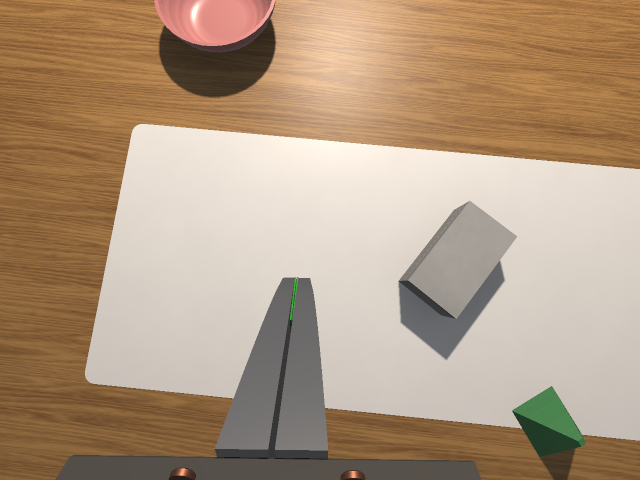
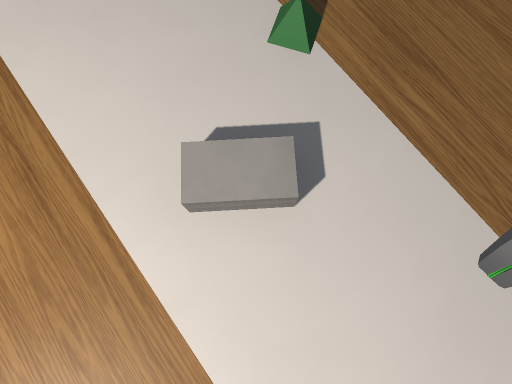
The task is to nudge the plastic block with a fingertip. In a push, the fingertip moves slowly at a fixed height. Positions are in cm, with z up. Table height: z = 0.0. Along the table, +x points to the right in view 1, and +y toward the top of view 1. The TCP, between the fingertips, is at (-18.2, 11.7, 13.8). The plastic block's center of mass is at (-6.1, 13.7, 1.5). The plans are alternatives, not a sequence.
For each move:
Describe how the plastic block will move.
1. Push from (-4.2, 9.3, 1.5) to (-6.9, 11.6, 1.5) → It slides, and turns clockwise by about 20° (seen from above).
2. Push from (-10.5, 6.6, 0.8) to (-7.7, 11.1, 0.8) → It slides along with almost no turn.
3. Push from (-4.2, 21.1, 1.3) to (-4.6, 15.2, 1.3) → It slides, and turns clockwise by about 15° (seen from above).
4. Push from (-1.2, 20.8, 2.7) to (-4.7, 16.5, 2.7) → It slides along with almost no turn.
